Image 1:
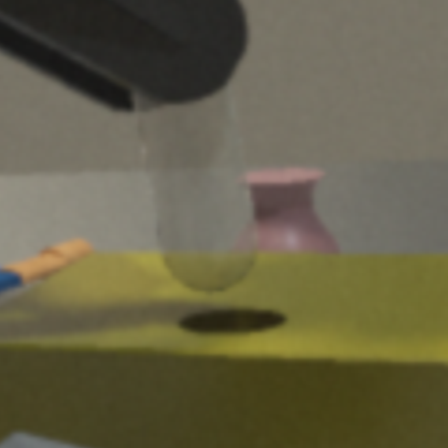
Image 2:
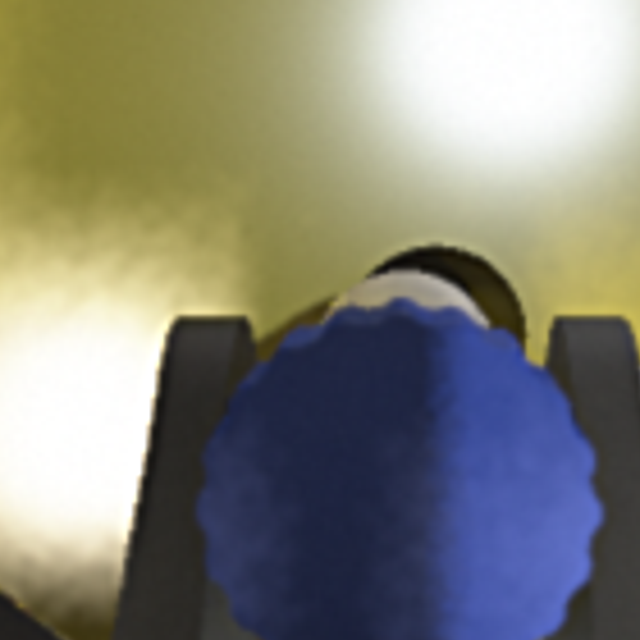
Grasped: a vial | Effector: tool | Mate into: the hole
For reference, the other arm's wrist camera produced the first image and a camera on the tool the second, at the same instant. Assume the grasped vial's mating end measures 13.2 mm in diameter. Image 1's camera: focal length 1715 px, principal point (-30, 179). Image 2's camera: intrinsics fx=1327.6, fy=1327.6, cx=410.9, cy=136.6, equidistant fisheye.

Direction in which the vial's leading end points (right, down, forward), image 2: [0.00, 0.02, 1.00]
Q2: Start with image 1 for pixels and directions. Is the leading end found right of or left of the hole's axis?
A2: Left
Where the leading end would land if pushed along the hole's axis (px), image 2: (397, 347)
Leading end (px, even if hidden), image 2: (404, 351)
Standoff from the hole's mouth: 3.8 mm
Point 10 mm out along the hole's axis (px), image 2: (459, 347)
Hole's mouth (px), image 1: (232, 321)
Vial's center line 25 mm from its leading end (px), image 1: (184, 110)
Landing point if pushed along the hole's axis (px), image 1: (218, 317)
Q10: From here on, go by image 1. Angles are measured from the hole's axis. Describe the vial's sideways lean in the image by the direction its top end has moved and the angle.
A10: Left, 6.4°
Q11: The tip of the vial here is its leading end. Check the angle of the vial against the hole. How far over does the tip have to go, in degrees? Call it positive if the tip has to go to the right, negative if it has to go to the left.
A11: -6.4°
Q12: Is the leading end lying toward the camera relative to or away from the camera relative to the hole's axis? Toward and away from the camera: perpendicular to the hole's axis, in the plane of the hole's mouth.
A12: Away
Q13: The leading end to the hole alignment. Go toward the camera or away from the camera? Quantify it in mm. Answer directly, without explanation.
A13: Toward, 2.7 mm
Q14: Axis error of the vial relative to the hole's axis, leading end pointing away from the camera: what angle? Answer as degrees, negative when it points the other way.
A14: -6.8
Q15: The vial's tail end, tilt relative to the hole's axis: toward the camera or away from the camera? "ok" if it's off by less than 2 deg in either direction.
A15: Away
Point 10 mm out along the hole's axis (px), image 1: (227, 248)
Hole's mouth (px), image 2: (436, 338)
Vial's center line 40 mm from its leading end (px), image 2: (399, 471)
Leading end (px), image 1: (217, 290)
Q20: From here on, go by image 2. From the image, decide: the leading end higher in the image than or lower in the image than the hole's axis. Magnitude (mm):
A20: Lower, 0.7 mm
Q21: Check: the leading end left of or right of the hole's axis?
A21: Left
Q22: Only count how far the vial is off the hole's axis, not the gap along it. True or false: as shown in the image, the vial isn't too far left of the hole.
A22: False
